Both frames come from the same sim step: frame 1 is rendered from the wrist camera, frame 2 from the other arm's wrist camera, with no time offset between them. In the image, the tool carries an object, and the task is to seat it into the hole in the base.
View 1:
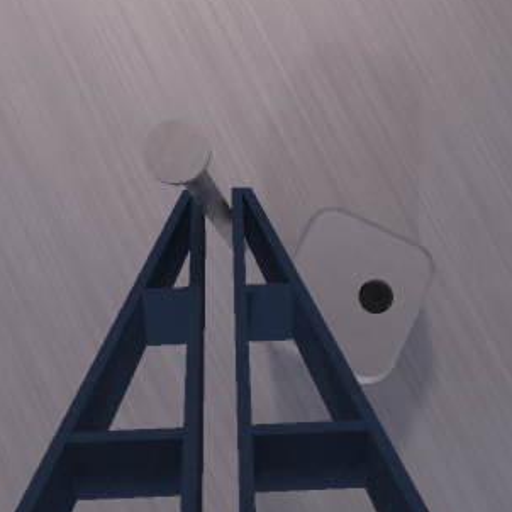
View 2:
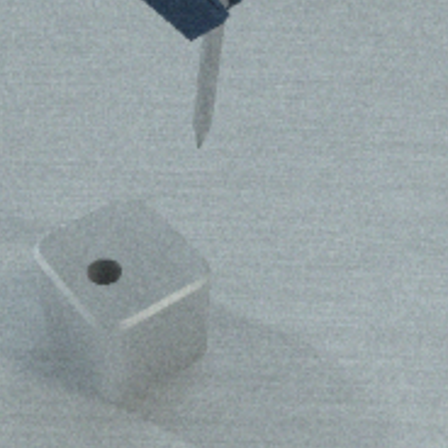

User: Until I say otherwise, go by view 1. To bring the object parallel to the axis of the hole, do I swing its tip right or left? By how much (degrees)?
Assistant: 6° left
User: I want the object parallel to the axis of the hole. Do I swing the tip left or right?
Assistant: Left
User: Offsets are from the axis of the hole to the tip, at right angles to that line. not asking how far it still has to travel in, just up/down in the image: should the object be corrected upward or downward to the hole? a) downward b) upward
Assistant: a
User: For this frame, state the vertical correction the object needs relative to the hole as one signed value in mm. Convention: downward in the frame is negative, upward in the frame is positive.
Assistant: -6.8 mm
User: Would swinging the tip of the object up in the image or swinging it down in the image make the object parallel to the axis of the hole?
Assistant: Up
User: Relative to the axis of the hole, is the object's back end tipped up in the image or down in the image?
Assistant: Up
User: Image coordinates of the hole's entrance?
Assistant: x=375, y=296
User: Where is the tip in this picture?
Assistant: x=244, y=249
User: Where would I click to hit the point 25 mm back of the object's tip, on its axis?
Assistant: x=222, y=218
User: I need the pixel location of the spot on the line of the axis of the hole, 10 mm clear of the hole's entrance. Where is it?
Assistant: x=381, y=290
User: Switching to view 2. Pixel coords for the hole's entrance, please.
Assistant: x=104, y=271
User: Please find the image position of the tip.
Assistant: x=198, y=147
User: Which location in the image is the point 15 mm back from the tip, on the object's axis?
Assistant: x=207, y=78
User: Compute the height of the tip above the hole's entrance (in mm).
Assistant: 14.0
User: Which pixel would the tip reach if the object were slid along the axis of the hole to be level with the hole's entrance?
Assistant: x=198, y=202
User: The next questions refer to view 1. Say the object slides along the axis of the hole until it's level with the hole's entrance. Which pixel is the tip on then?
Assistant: x=245, y=260
